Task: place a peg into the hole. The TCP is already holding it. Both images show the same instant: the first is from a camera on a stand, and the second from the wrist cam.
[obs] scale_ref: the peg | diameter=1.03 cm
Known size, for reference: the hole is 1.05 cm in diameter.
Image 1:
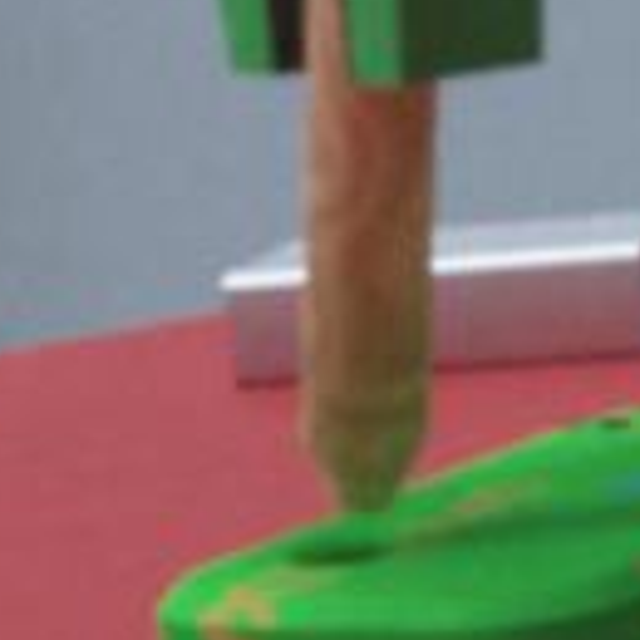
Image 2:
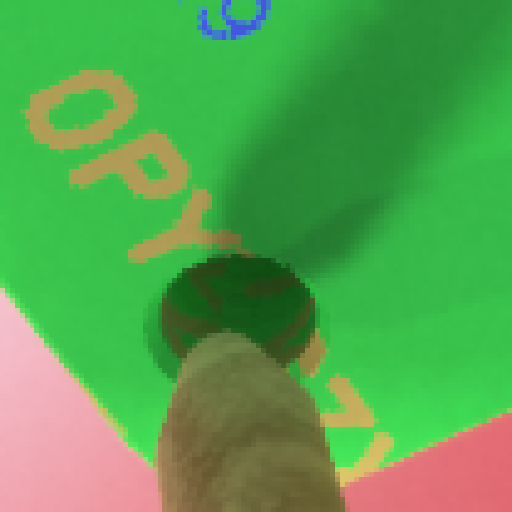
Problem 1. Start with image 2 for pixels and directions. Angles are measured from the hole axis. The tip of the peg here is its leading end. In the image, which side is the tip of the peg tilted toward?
Left
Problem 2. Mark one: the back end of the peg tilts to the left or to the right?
right
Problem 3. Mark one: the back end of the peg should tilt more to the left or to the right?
left
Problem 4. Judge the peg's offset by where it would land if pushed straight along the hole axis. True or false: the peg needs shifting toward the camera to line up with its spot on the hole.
False
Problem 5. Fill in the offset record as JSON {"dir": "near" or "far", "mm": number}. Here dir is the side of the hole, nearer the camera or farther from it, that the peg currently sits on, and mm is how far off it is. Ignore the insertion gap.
{"dir": "near", "mm": 0.9}
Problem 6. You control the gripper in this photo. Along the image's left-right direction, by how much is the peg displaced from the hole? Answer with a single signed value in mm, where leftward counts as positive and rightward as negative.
+0.9 mm
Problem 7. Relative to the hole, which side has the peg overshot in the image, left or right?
Left
